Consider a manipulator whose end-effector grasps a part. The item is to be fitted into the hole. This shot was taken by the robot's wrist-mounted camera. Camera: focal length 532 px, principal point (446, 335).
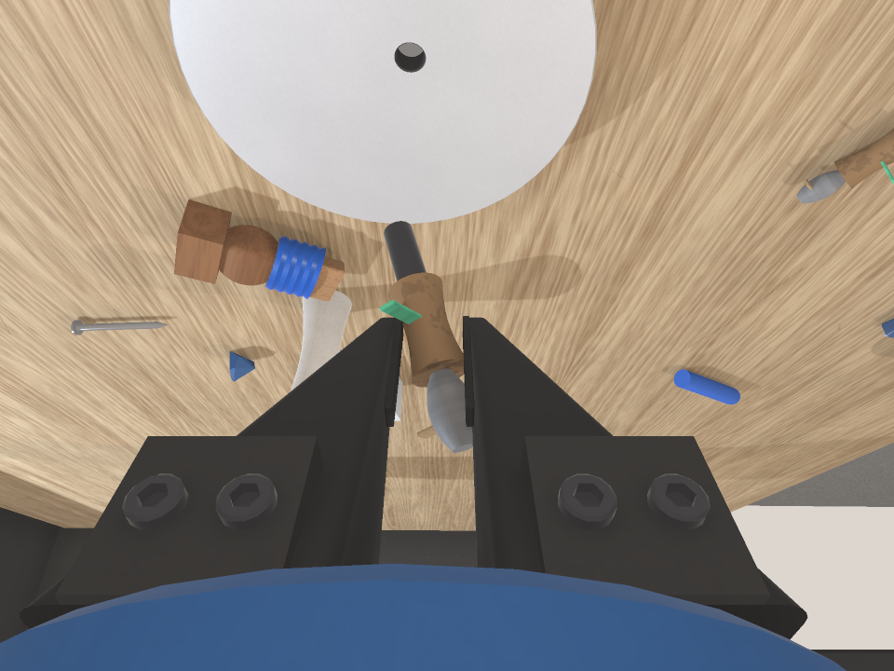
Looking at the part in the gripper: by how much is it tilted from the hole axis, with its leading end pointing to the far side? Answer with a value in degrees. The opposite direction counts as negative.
-1
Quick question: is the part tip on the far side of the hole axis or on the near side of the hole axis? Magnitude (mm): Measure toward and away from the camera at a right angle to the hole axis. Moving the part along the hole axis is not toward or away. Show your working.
Leading end at (397, 230), hole at (410, 57)
Gap along the axis ≈ 47.7 mm
Pushed straight in, it lands at (406, 84)
Its miss has a component of 26.8 px to the far side
Scale that way ≈ 3.78 px/mm
Offset = 26.8 / 3.78 = 7.1 mm
Final answer: 7.1 mm to the far side
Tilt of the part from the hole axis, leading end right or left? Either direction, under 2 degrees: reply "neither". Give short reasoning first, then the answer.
Leading end at (397, 230)
30 mm back along its center line: (436, 358)
If it were straight, that would be at (389, 360)
The difference has a component of 46.3 px right
At about 5.59 px/mm, that's 46.3 / 5.59 = 8.3 mm
Its back end leans asin(8.3 / 30) = 16° that way, so its leading end points left
Final answer: Left
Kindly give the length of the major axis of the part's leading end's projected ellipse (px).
29
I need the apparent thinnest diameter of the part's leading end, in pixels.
19
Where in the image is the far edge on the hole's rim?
(409, 71)
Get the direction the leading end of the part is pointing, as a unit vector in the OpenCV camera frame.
[-0.27, -0.86, 0.44]
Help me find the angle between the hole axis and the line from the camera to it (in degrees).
33
